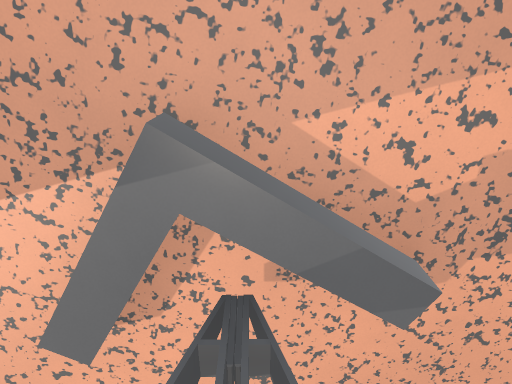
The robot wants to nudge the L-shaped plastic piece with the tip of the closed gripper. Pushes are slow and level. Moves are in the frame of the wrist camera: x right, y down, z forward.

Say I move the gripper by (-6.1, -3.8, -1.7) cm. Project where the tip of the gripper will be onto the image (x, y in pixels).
(42, 202)

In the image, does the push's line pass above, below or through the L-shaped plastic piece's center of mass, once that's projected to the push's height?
Below it

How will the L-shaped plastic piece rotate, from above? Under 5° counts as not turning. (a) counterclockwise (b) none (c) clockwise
c
